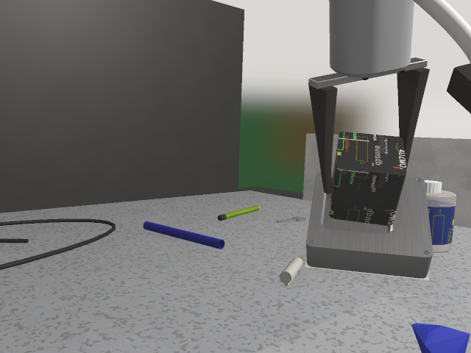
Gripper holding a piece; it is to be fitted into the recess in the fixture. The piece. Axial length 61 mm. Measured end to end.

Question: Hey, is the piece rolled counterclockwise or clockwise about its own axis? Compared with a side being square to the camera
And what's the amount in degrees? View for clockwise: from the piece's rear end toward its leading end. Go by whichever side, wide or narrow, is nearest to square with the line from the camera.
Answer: counterclockwise, 7°
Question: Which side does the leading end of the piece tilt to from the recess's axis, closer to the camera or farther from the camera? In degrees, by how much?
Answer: closer, 3°
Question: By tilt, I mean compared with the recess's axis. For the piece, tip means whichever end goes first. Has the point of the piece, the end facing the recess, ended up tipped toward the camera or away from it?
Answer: Toward the camera
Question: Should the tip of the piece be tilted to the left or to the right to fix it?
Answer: The tip should be tilted to the right.
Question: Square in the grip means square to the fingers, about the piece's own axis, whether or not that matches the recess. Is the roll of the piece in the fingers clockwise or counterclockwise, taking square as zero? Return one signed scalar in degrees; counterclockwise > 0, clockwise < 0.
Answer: -32
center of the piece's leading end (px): (360, 201)
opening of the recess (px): (356, 206)
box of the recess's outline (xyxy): [322, 183, 390, 233]
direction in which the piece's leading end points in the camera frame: [0.03, 0.76, 0.64]
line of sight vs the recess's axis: 45°
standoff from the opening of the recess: 6.8 mm
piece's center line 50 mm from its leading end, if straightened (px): (364, 162)
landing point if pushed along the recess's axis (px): (360, 206)
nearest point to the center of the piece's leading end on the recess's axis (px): (357, 202)
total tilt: 5°
